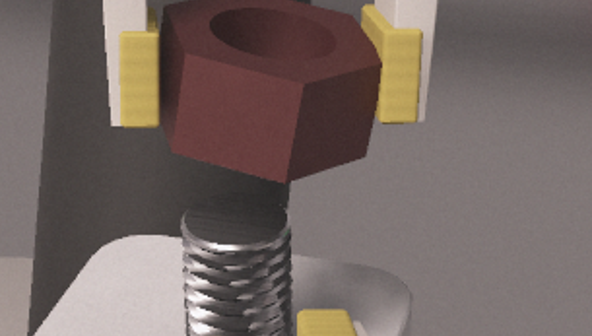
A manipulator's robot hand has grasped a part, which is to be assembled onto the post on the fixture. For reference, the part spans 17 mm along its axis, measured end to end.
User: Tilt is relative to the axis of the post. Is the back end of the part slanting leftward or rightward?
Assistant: It slants rightward.
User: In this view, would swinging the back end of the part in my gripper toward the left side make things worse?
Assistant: No
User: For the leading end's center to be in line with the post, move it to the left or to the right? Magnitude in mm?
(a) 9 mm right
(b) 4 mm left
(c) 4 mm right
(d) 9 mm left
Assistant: b
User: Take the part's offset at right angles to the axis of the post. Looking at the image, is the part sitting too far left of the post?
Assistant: No
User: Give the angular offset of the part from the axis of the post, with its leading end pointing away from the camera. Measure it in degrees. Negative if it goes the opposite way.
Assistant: -1
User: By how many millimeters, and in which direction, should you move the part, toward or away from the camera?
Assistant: 5 mm away from the camera
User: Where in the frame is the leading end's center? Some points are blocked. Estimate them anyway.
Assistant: x=256, y=129
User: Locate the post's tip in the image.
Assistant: x=235, y=218
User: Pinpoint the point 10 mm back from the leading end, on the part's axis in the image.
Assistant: x=266, y=73
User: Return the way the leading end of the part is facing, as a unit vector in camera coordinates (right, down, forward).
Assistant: [-0.14, 0.85, 0.50]
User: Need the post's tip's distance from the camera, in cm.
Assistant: 23.9 cm
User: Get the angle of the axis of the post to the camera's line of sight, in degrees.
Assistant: 59°
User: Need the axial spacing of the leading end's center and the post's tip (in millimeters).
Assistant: 20 mm
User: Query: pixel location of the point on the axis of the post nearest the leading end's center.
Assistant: x=233, y=114
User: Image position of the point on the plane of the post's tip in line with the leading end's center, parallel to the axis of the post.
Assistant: x=258, y=233
